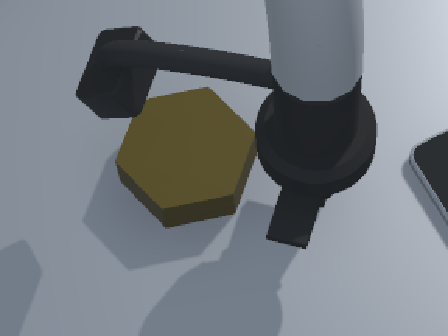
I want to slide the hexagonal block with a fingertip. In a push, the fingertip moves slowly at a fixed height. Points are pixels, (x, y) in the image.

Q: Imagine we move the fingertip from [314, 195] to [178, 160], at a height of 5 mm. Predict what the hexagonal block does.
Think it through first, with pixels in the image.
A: In the image, it goes mostly left.
The center of mass is at [187, 157]. Projected to the push's height, it's at [188, 163].
The push's line passes through the center of mass.
Pushing left, through the center of mass, slides it with almost no turn.
Answer: It slides along with almost no turn.
